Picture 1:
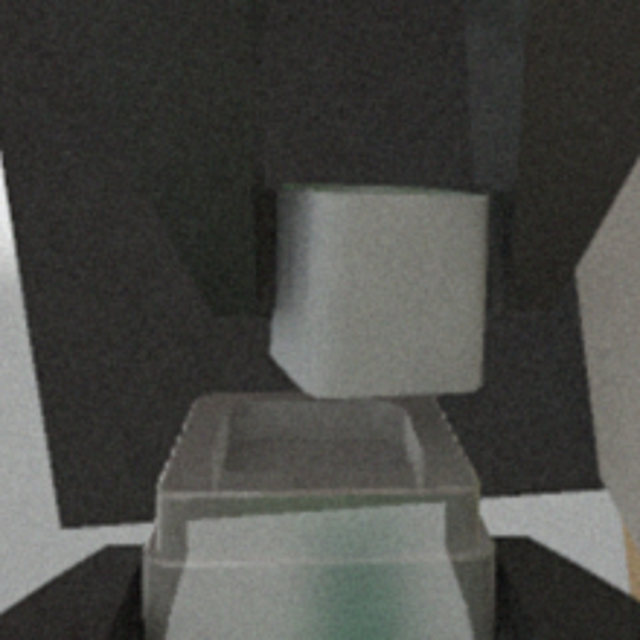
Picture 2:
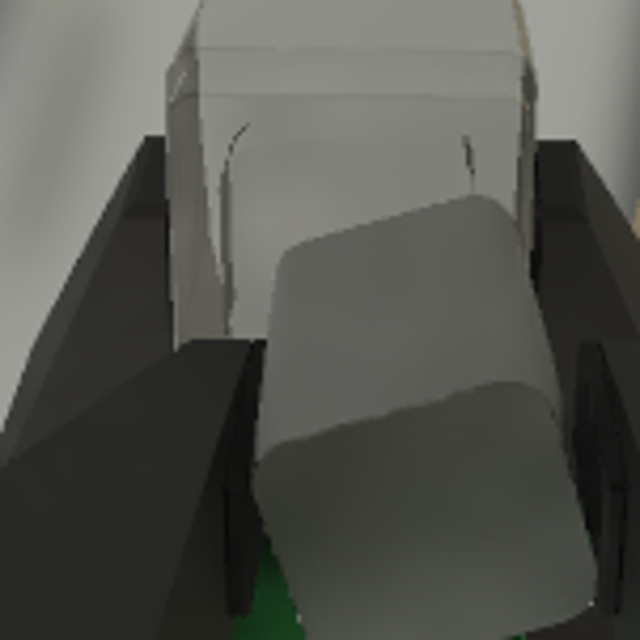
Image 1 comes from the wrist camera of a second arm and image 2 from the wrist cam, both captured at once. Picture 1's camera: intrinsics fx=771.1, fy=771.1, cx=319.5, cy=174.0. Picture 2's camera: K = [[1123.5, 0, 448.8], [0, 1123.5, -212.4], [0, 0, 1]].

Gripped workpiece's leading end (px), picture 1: (370,368)
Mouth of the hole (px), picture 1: (316,432)
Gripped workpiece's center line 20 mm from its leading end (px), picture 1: (377,216)
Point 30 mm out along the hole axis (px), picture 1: (313,205)
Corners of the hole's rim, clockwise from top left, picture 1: (228,402), (401,399), (429,470), (206,474)
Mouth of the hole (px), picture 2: (347,256)
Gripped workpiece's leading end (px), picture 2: (416,319)
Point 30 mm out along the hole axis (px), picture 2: (320,506)
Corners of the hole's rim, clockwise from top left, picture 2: (217,142), (476,144), (470,364), (224,363)
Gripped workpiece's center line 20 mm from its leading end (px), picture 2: (427,496)
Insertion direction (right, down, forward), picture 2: [-0.02, -0.23, 0.97]
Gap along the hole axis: 0.85 cm
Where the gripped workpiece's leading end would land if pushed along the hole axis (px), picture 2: (417,262)
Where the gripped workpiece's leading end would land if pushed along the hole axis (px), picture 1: (371,432)

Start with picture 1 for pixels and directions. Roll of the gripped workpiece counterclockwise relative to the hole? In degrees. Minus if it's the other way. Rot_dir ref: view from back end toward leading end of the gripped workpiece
16

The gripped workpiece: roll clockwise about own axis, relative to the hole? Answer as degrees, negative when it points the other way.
-16

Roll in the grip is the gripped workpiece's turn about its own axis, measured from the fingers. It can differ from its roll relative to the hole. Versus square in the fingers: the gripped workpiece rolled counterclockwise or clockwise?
Counterclockwise

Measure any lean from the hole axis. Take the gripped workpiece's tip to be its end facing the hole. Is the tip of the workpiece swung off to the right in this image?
No.

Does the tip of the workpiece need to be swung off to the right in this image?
Yes.

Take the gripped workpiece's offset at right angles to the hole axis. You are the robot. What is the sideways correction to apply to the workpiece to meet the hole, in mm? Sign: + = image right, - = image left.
-7.2 mm

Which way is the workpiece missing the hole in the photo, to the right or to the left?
It's missing it to the right.

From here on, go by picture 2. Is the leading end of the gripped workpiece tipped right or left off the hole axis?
Left

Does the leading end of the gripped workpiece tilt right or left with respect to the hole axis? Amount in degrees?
Left, 3°
